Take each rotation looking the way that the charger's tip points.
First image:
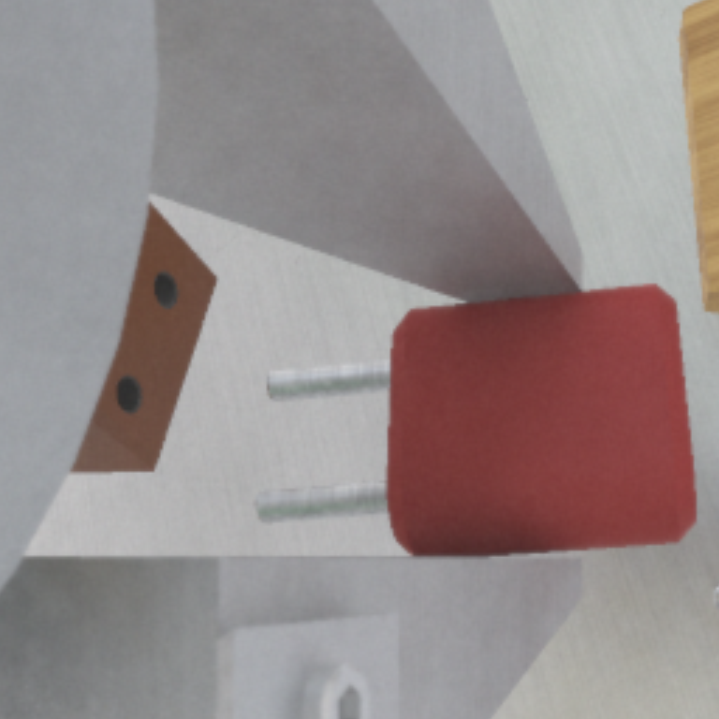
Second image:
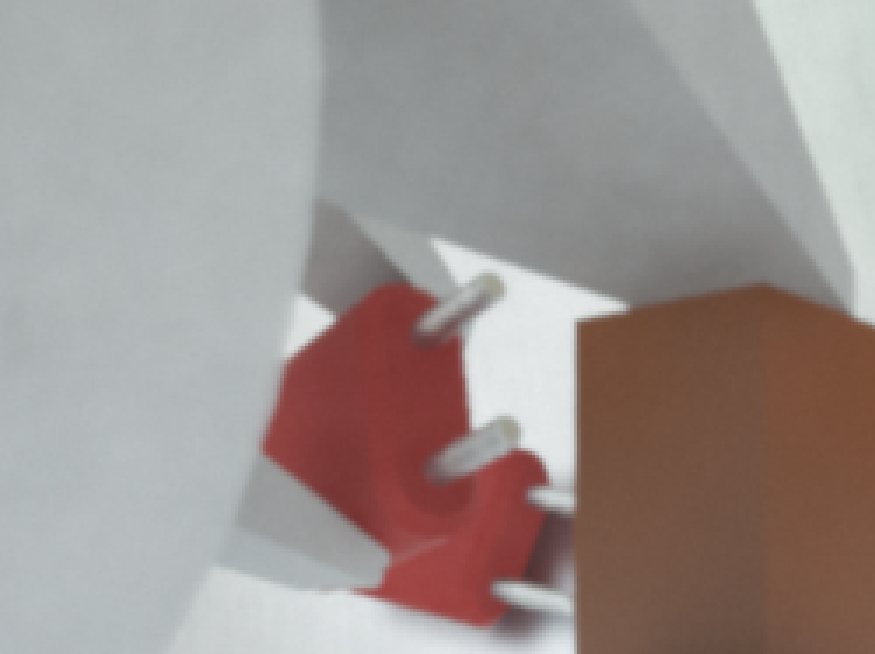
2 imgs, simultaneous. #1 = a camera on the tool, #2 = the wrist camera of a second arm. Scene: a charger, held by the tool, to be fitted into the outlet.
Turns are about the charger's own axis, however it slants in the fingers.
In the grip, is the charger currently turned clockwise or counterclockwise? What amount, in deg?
clockwise, 25 degrees
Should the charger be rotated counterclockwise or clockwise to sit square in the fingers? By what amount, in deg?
counterclockwise, 25 degrees
